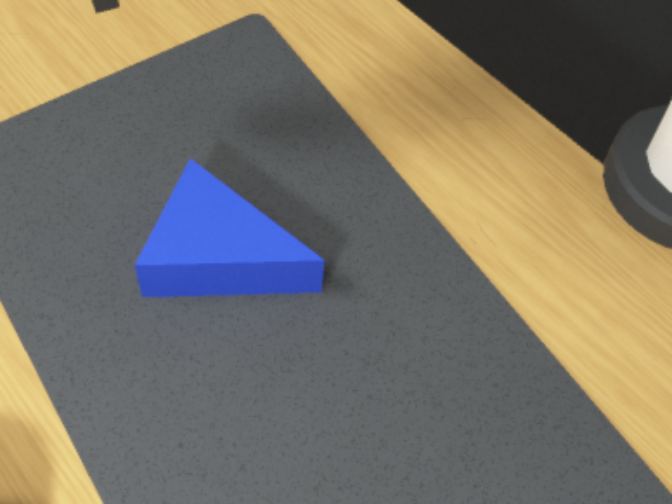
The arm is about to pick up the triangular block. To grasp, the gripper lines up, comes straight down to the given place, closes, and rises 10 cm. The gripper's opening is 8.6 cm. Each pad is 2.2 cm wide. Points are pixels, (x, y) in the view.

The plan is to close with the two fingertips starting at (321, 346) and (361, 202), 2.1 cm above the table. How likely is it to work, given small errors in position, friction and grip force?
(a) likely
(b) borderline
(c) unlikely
b
